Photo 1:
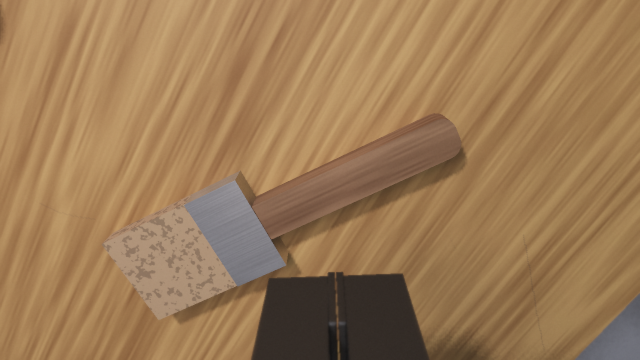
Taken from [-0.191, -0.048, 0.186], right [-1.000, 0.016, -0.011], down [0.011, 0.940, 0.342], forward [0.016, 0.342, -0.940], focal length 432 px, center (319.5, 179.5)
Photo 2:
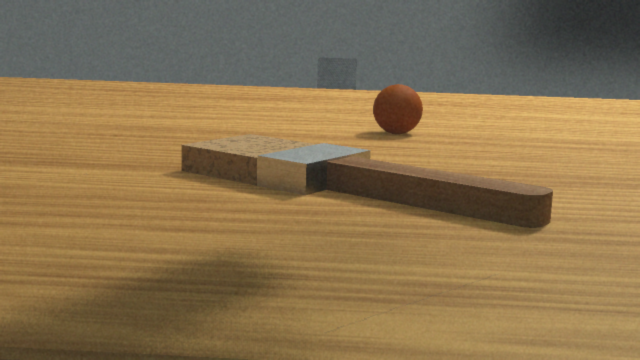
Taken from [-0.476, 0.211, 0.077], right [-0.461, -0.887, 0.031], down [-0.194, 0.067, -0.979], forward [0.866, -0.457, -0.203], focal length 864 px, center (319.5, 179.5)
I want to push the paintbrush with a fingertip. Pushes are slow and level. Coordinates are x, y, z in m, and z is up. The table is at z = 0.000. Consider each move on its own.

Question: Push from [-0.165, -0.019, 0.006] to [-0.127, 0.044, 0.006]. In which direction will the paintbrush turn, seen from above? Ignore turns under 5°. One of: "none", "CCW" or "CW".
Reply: CCW

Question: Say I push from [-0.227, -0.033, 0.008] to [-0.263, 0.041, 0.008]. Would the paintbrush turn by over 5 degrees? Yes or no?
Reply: Yes

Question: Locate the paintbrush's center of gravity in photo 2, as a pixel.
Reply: [330, 170]

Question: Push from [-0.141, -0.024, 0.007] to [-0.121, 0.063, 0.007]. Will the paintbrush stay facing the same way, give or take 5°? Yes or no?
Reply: No
